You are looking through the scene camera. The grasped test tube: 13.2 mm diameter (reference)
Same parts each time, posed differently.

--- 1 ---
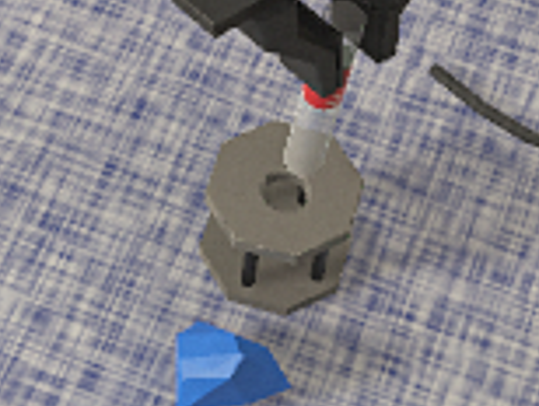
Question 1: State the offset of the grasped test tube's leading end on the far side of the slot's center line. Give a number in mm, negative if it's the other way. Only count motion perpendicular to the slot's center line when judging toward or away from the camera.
5
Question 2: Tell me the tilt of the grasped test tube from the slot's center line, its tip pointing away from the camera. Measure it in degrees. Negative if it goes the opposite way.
-2.0
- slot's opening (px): (286, 190)
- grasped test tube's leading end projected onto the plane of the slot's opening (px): (299, 181)
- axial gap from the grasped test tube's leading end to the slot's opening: 12 mm

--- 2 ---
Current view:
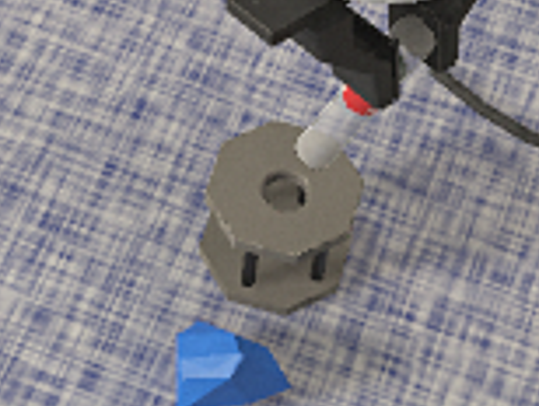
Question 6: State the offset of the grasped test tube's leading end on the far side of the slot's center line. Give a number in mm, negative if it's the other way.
-1
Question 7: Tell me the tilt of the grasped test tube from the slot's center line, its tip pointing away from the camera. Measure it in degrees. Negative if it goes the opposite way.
2.6
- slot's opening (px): (286, 190)
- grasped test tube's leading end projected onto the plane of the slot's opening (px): (305, 197)
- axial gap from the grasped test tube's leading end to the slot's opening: 28 mm

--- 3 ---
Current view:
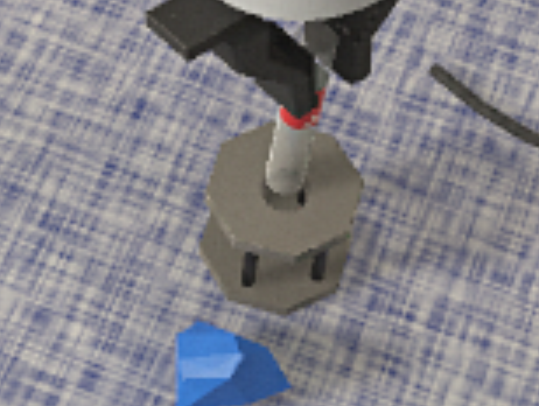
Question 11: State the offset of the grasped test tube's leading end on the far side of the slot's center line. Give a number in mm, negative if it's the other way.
4
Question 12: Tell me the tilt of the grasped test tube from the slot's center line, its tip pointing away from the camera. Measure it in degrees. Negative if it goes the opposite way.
-1.6
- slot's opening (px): (286, 190)
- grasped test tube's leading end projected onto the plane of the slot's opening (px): (284, 180)
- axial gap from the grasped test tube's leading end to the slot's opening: 0 mm

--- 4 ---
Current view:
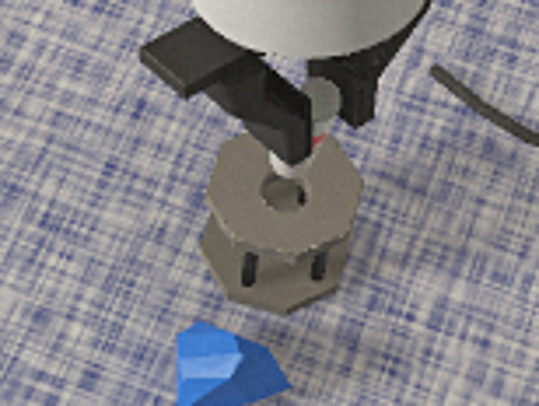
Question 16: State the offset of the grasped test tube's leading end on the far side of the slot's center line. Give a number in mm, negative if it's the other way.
-3
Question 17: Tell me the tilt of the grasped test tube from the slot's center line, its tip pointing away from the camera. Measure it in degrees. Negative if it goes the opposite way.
20.0
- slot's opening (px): (286, 190)
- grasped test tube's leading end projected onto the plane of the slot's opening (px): (284, 196)
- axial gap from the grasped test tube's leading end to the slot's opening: 23 mm

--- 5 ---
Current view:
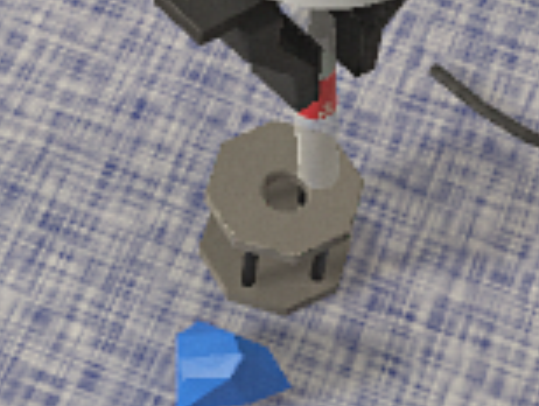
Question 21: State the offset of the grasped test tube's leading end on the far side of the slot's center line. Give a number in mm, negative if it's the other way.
-9
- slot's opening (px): (286, 190)
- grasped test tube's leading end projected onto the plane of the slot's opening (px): (310, 218)
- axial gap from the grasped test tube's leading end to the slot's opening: 28 mm

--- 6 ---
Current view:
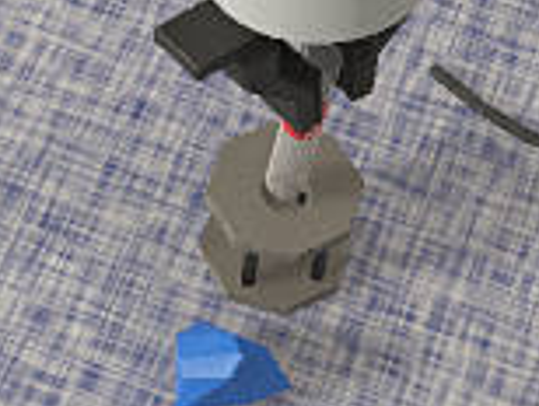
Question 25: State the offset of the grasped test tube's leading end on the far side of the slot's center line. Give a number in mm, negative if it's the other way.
-2
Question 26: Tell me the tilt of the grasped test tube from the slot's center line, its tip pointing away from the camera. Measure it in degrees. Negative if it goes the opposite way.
1.9
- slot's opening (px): (286, 190)
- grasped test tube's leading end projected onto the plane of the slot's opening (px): (283, 194)
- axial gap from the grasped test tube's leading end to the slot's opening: 6 mm

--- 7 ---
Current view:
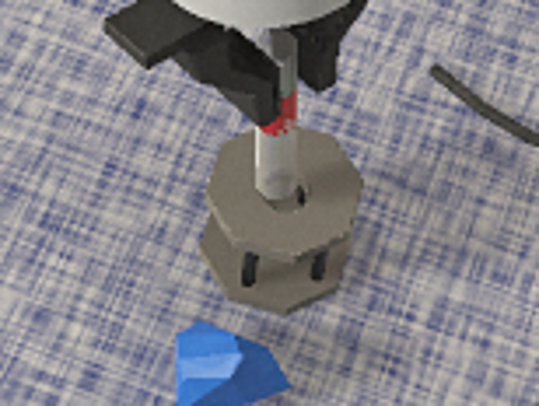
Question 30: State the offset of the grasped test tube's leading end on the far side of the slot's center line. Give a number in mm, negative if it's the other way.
-4
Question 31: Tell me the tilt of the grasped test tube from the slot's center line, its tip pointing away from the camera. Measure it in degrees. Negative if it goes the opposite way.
0.9
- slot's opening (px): (286, 190)
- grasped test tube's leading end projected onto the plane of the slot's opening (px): (274, 197)
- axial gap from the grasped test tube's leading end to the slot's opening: 8 mm
